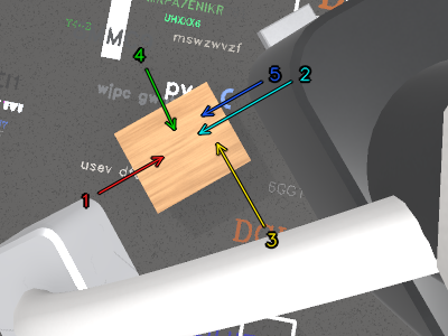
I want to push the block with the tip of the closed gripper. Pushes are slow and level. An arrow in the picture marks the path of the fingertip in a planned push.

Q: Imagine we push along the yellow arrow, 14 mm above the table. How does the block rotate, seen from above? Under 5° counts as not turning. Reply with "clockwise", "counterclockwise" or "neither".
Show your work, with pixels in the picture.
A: The push goes from [264, 226] to [217, 144].
In the picture, it goes mostly up.
The center of mass is at [181, 144].
The push's line passes right of the center of mass.
Pushing up, right of the center of mass, turns it counterclockwise.
Answer: counterclockwise
